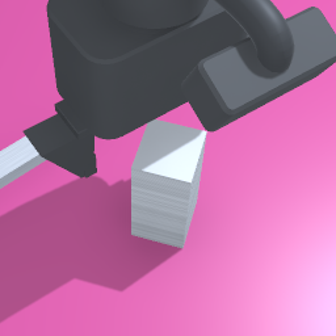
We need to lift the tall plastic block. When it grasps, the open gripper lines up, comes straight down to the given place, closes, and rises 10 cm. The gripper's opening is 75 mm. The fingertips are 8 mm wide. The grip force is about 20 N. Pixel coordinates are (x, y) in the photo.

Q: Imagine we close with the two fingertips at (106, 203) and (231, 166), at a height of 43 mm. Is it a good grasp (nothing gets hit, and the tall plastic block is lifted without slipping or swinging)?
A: Yes.
